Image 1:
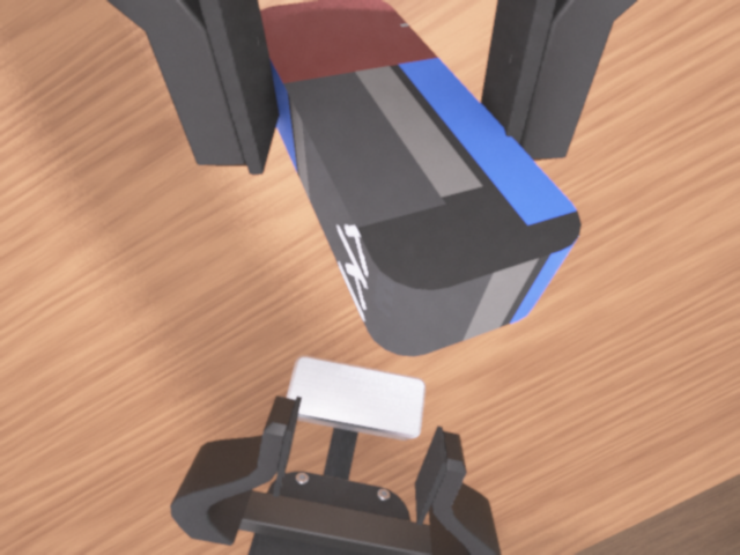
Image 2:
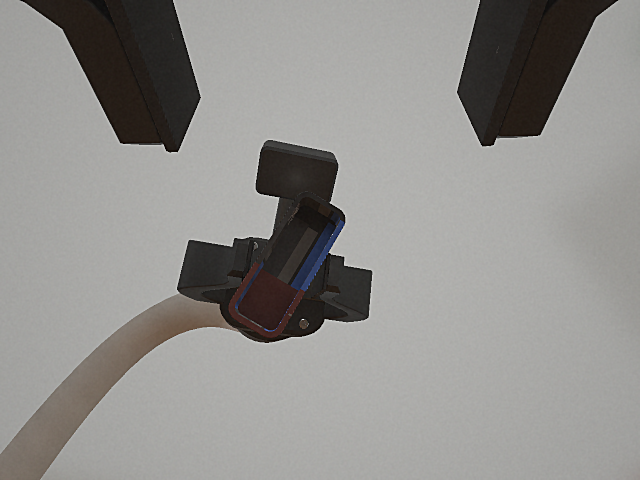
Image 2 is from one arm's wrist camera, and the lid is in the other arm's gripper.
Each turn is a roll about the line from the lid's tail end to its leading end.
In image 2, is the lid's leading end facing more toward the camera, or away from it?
toward
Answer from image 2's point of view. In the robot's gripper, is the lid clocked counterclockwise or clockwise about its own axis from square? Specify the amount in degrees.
clockwise, 22°
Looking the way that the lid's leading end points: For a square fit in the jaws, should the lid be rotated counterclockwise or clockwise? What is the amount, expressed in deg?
clockwise, 22°
